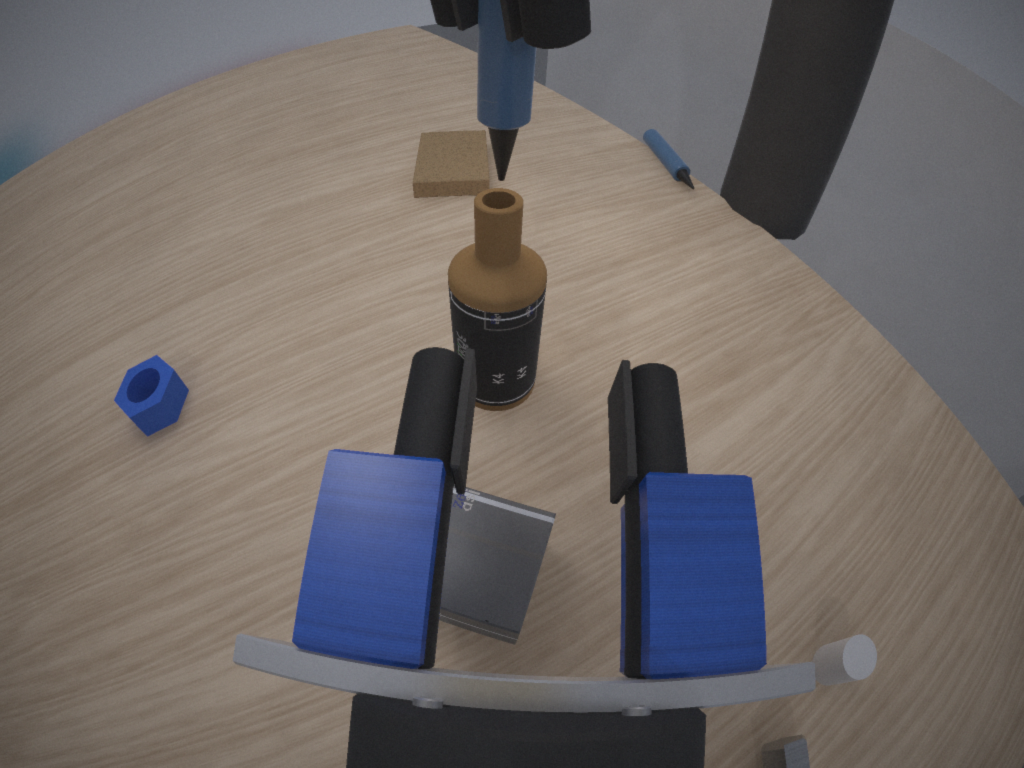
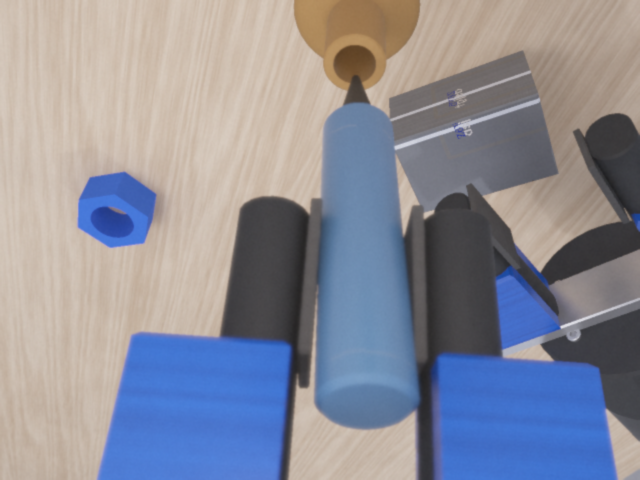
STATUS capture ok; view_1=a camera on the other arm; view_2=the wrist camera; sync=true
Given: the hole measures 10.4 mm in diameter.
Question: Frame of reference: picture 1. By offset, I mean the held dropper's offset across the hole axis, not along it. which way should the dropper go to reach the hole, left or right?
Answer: left

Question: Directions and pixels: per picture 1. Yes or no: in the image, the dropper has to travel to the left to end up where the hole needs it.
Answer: Yes

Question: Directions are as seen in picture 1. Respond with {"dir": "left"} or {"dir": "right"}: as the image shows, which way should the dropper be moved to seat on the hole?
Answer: {"dir": "left"}

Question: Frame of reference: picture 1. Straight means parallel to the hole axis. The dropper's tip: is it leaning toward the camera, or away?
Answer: away

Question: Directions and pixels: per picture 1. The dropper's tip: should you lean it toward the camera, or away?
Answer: toward
